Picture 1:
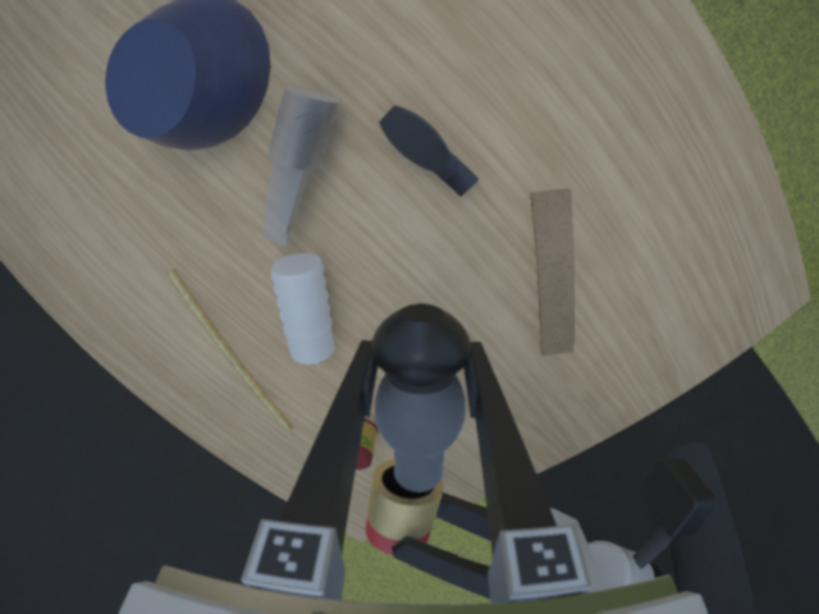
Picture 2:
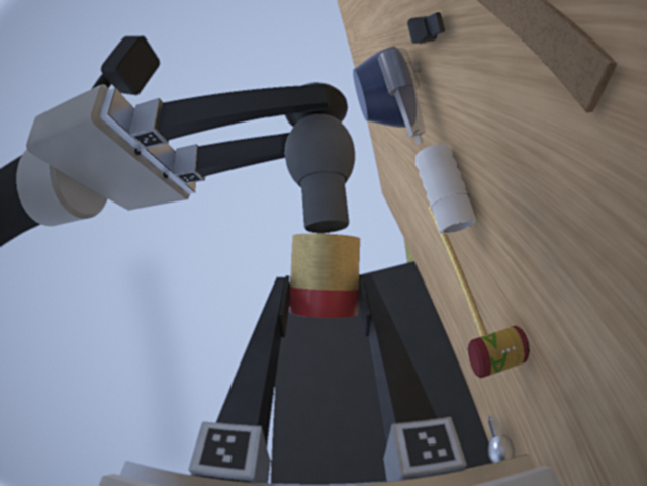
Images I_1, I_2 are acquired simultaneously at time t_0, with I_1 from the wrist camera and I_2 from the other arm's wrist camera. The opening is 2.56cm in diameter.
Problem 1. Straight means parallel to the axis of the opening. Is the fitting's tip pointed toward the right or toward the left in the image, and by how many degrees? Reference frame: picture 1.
Toward the right, 7°
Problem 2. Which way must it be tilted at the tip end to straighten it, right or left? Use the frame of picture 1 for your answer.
left
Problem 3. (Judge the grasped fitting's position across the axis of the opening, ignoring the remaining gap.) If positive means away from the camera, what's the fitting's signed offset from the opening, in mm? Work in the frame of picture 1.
+1 mm
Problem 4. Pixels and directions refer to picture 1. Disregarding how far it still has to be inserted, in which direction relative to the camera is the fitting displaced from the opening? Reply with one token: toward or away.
away
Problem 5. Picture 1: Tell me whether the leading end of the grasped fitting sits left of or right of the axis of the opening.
right
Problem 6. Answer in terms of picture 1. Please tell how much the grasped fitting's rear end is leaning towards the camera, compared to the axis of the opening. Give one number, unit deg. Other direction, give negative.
9
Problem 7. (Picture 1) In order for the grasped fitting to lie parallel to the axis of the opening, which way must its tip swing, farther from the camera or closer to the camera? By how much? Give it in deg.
9° closer
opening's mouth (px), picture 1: [408, 480]
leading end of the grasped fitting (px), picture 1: [418, 474]
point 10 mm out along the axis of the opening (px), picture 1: [411, 465]
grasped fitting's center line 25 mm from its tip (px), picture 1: [419, 436]
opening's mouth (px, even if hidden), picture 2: [326, 237]
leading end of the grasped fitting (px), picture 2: [326, 227]
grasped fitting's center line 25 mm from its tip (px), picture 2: [322, 180]
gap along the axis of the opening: 5 mm
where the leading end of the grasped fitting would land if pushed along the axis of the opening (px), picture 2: [326, 236]
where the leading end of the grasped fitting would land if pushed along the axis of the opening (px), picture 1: [417, 481]
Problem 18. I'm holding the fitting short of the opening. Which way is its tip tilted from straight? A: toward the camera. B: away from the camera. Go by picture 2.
A
